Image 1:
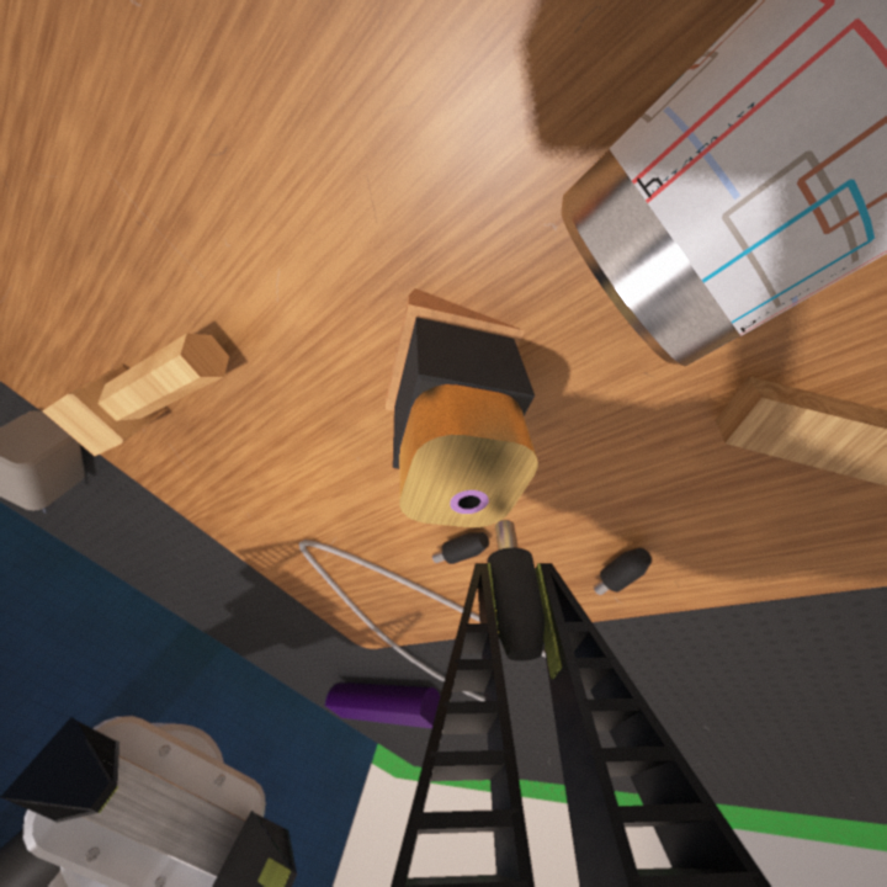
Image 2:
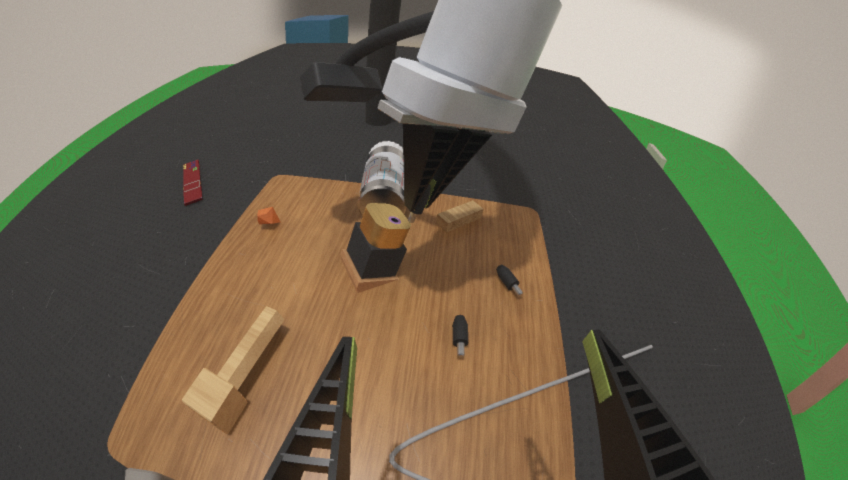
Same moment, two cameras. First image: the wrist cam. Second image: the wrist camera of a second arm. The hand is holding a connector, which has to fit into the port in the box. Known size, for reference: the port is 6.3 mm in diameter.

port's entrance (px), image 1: x=469, y=502
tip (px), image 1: x=504, y=523
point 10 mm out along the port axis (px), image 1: x=473, y=534
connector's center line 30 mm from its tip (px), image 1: x=521, y=635
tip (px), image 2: x=410, y=221
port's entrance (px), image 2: x=394, y=220
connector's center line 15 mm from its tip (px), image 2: x=417, y=205
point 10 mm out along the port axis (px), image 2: x=399, y=209
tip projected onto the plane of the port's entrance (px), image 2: x=409, y=224
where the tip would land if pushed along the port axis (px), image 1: x=502, y=516

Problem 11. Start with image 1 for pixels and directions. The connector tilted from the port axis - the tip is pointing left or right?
right

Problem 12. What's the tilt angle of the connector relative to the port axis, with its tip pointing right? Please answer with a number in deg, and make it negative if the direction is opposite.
2

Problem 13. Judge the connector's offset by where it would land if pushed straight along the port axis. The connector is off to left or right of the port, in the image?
Right

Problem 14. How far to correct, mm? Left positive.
8.3 mm

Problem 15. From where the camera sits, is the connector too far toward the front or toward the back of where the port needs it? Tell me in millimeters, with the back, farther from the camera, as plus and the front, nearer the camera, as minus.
+9.1 mm

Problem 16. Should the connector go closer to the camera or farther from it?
Closer
